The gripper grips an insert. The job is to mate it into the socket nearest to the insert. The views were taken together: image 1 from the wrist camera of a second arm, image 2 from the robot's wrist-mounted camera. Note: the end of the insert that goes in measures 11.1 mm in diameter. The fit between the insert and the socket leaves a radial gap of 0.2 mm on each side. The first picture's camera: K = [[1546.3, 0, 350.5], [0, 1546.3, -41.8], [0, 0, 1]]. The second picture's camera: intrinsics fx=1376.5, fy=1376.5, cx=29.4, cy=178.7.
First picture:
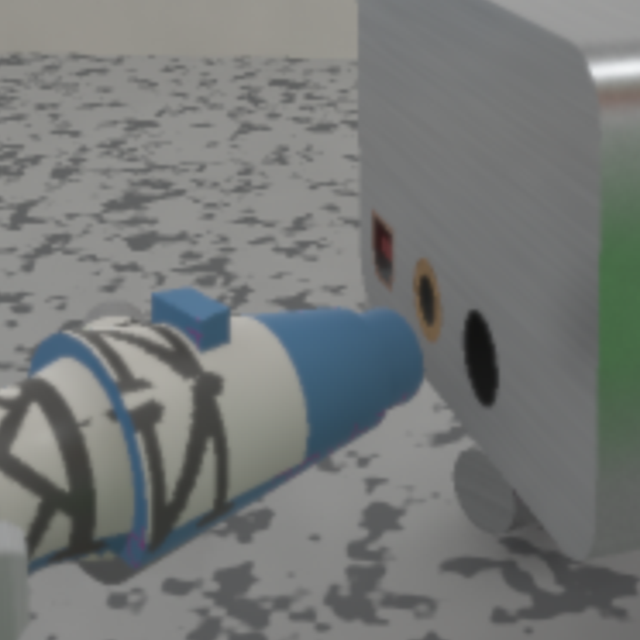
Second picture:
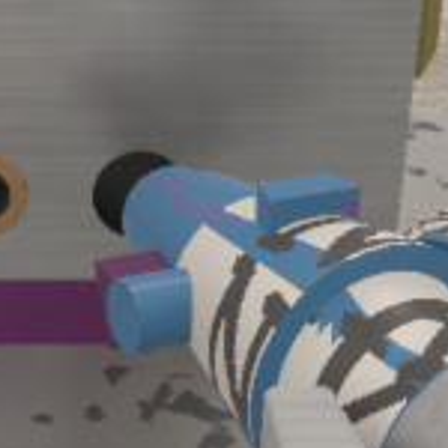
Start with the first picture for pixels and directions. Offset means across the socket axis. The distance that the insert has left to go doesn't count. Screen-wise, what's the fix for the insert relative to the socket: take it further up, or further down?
Take it further down on the screen.

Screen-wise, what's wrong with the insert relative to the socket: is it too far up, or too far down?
It's too far up on the screen.

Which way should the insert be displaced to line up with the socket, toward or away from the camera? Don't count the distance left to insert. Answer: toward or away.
away

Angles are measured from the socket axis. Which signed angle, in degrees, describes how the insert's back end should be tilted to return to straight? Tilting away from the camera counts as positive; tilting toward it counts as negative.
+20°

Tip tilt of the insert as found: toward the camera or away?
As found, the tip is tilted 20° away from the camera.

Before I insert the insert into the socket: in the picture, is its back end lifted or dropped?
Dropped
